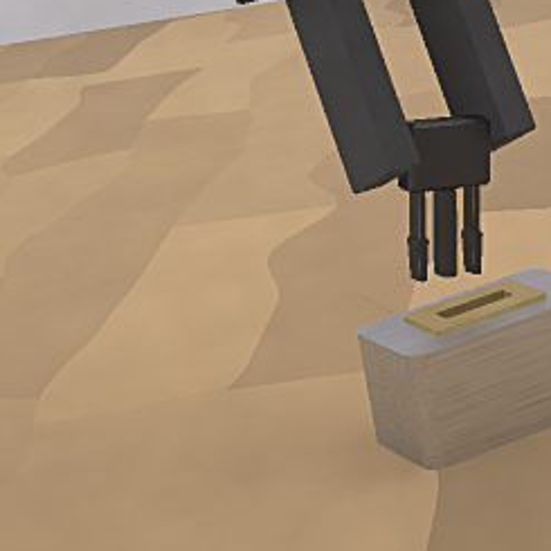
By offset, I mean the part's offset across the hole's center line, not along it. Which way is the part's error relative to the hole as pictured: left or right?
Left

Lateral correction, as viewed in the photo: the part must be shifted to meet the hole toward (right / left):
Right

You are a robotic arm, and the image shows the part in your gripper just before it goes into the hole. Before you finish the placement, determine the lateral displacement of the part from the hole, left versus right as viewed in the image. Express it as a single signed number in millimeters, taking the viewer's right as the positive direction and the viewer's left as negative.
-5.7 mm

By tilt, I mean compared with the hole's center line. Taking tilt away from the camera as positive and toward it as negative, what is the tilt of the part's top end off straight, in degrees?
+4.7°

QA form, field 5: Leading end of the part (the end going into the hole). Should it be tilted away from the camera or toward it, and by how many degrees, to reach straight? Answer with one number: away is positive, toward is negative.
4.7°

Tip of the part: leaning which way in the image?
Left

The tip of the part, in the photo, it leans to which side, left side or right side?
left
